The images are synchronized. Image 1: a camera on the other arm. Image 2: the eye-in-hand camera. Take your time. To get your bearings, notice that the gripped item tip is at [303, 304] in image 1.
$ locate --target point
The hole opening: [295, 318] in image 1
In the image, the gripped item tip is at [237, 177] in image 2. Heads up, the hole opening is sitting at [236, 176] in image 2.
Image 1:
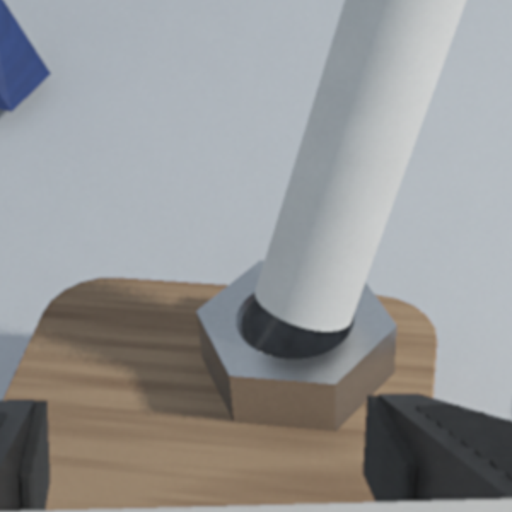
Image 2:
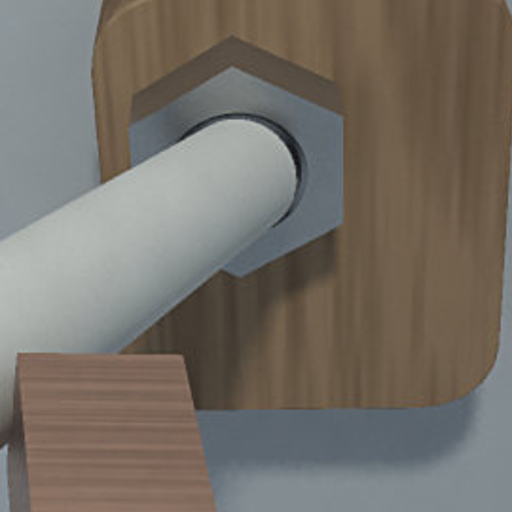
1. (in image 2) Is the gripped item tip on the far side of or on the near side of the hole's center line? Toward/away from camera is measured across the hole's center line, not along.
Near side
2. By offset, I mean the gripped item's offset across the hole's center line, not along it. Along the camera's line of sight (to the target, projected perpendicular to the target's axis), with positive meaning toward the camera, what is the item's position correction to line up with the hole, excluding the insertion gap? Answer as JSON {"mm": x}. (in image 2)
{"mm": -1.5}
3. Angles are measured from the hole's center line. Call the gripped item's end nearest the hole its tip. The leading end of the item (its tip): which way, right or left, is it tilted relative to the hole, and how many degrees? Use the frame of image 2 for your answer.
Right, 16.9°
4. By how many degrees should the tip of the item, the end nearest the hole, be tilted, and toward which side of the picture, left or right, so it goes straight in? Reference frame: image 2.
16.9° to the left
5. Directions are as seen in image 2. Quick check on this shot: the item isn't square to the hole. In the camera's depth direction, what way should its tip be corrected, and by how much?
Toward the camera, 16.0°
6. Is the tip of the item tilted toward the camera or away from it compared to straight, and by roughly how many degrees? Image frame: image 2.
Away from the camera, 16.0°
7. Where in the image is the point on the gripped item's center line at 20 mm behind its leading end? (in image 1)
[340, 192]
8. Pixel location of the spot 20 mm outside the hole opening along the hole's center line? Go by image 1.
[291, 220]
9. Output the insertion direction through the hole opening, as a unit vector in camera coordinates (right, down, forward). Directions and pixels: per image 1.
[0.06, 0.73, 0.68]
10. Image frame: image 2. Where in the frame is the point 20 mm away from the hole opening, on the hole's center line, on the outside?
[236, 248]
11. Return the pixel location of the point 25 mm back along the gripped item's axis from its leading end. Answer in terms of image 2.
[177, 218]
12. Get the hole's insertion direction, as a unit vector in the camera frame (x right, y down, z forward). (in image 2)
[0.18, -0.52, 0.84]
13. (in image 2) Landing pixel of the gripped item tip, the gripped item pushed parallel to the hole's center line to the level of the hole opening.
[237, 166]
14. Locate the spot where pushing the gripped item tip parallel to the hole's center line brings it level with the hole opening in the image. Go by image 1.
[303, 319]
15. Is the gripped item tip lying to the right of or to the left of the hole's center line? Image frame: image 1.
Right
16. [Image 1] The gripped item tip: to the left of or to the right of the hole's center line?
Right
